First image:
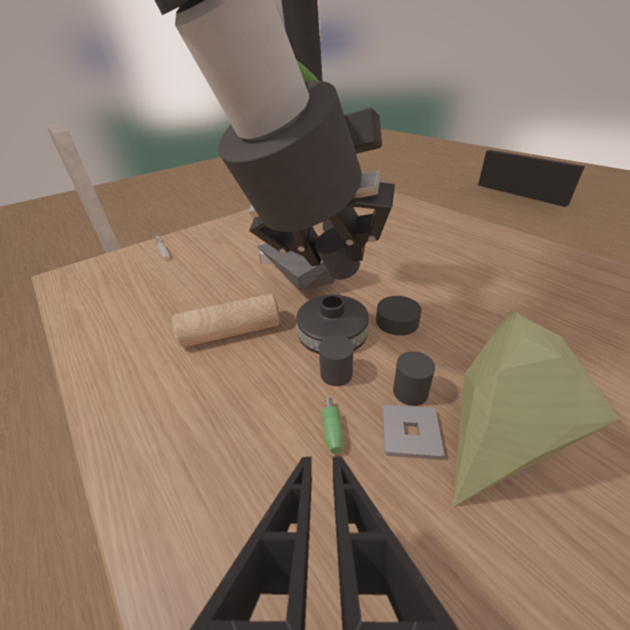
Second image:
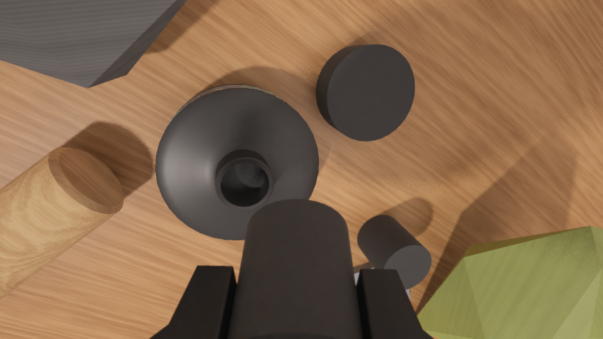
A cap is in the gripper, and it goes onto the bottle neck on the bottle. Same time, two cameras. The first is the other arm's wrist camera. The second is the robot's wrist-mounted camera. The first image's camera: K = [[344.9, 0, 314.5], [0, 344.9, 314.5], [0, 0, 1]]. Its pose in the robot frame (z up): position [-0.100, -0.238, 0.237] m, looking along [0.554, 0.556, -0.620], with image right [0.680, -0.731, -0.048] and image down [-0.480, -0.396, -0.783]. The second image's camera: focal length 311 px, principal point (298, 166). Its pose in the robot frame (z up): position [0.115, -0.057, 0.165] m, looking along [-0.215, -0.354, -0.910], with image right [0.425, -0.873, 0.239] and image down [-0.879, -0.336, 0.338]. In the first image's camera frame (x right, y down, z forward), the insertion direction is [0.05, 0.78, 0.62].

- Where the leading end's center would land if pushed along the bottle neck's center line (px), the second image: (274, 180)
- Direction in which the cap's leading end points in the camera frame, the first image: [0.37, 0.54, 0.75]
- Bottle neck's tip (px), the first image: (332, 302)
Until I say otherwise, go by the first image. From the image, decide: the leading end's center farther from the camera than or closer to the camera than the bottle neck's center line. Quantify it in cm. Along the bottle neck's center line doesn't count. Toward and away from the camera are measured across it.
Closer, 0.19 cm
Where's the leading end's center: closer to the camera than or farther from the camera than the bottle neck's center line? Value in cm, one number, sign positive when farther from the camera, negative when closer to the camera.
-0.19
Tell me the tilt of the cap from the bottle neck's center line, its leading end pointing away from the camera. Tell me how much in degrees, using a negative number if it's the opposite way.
16
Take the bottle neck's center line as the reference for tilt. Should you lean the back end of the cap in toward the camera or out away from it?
away
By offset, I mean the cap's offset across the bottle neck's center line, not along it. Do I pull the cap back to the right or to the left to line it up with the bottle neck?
left
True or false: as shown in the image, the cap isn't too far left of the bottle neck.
True
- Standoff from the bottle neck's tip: 3.51 cm
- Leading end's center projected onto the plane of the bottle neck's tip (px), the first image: (344, 303)
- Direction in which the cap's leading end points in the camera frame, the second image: [0.01, -0.64, 0.77]
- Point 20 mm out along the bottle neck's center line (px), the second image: (251, 212)
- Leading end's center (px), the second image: (297, 232)
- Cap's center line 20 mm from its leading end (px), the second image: (295, 310)
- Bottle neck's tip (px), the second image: (245, 185)
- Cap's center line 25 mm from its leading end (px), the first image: (333, 244)
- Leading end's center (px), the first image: (344, 267)
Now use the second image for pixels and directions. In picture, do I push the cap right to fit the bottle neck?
No
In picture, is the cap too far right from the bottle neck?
Yes
